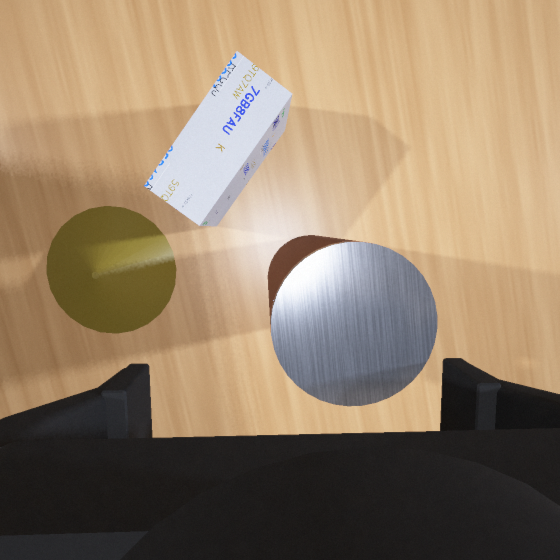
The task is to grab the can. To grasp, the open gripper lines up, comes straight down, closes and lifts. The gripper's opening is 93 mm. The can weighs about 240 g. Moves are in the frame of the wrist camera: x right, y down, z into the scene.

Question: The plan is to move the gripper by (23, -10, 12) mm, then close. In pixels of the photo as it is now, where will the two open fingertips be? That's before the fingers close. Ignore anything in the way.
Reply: (227, 366) and (492, 361)

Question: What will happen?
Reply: It's held firmly, and lifts cleanly.
